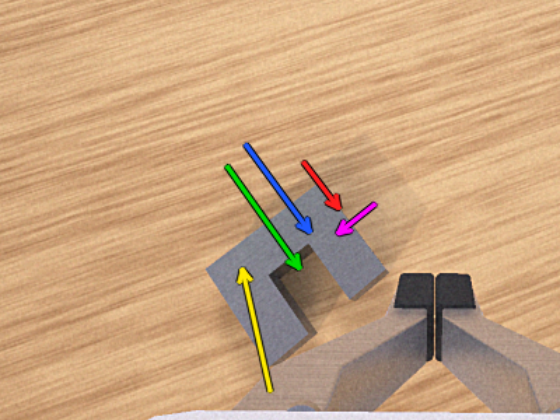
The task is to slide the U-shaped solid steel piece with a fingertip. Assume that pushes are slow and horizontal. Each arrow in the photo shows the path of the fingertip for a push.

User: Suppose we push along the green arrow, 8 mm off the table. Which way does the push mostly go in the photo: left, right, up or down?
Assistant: down

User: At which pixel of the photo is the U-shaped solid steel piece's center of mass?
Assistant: (297, 266)

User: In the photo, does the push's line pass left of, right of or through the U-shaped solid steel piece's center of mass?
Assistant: Through it

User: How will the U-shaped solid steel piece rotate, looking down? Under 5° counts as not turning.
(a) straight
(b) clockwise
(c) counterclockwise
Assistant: a
